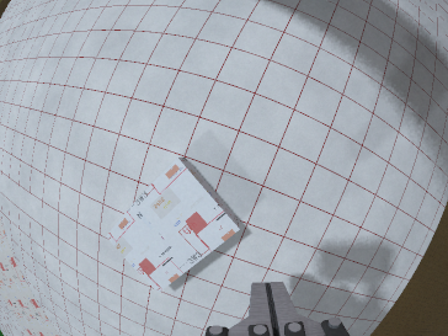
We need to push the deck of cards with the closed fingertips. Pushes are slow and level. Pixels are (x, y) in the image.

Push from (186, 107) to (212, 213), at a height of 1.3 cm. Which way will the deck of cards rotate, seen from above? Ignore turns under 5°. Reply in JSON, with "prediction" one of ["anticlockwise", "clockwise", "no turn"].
{"prediction": "clockwise"}
